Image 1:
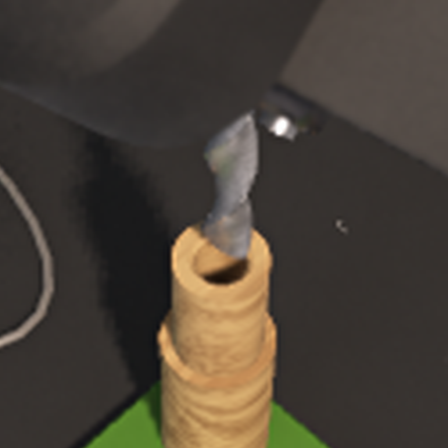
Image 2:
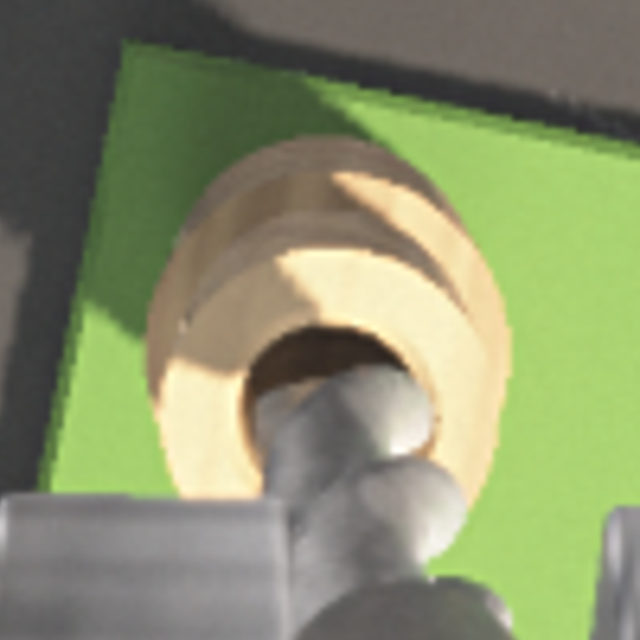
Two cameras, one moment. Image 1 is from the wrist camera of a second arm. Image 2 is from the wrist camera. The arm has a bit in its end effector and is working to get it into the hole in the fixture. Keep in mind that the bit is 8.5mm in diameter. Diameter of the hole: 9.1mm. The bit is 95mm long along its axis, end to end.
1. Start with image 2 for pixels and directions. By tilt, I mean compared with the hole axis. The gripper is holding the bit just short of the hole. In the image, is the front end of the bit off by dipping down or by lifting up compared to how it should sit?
up
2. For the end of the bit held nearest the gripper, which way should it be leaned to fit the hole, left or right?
left
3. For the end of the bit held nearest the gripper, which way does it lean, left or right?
right
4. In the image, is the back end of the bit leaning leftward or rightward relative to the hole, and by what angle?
Rightward, 2°
